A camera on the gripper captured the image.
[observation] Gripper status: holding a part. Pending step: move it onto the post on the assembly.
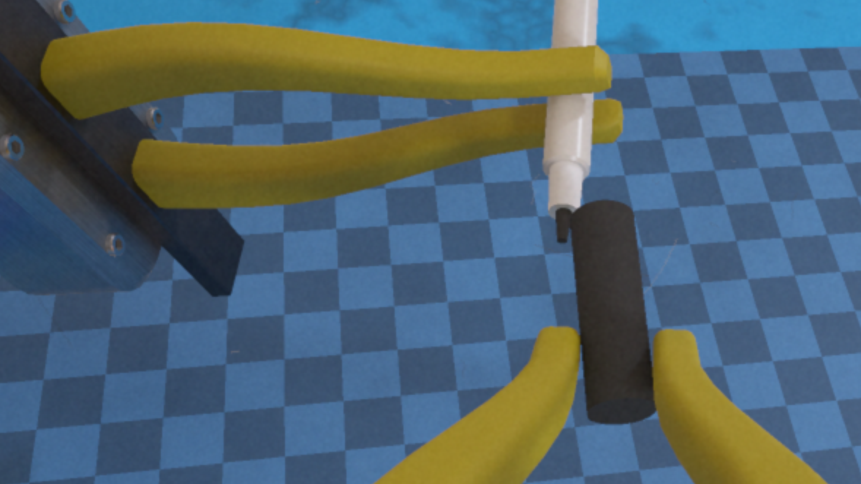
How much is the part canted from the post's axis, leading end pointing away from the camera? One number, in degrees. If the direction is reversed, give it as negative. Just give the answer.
-2
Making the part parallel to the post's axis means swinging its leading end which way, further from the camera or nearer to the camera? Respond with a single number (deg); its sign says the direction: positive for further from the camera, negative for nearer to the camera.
2
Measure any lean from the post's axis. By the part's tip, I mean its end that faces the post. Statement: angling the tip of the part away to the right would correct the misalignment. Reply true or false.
true
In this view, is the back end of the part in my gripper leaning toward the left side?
No
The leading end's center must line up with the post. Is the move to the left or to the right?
left
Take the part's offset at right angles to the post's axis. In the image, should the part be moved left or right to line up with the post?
Left
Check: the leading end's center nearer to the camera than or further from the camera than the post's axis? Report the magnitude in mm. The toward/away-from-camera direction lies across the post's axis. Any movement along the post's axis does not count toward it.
nearer, 16 mm
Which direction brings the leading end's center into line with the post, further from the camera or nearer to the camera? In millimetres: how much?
further, 16 mm
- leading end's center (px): (601, 216)
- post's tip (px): (562, 240)
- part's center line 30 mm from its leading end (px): (619, 381)
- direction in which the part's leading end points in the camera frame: [-0.10, -0.90, 0.43]
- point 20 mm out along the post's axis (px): (556, 338)
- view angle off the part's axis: 58 degrees
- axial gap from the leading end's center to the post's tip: 5 mm
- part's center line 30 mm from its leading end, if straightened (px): (595, 379)
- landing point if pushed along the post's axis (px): (602, 192)
